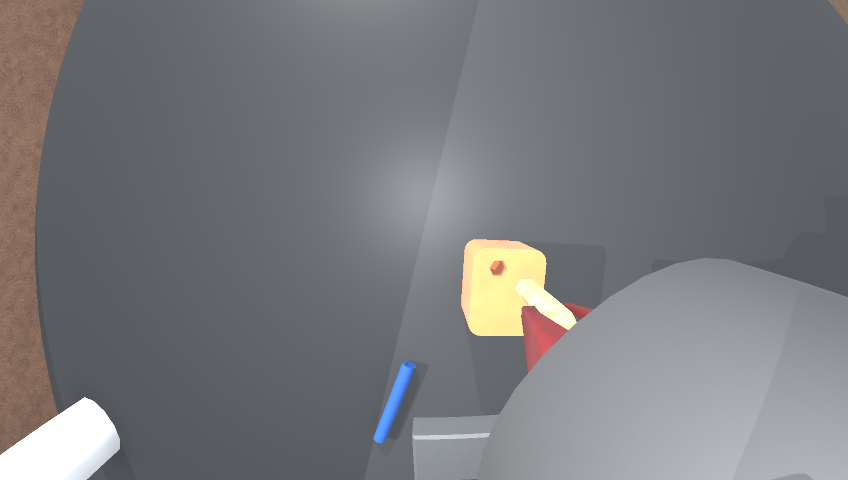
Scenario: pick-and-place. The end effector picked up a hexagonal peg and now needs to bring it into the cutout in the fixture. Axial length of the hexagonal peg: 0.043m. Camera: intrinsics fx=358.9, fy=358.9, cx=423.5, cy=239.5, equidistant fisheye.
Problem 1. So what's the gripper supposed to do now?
Tilt the hexagonal peg's back end 2° left and 2° up in the image, pivoting on its leading end. Turn it 4° clockwise, as seen from its back end. Move the hexagonal peg 3 mm left. Then push it straight in.

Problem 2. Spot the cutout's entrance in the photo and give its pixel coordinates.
(498, 268)

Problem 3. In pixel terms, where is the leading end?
(525, 287)

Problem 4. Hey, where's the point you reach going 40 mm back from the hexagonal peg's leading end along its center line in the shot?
(561, 322)

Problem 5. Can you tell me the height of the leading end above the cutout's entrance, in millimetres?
42 mm

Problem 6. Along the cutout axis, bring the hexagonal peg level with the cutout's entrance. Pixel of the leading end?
(504, 268)

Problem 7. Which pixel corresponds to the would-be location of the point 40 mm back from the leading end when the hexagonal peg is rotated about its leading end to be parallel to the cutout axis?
(558, 317)

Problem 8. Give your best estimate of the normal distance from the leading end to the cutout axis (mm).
3 mm
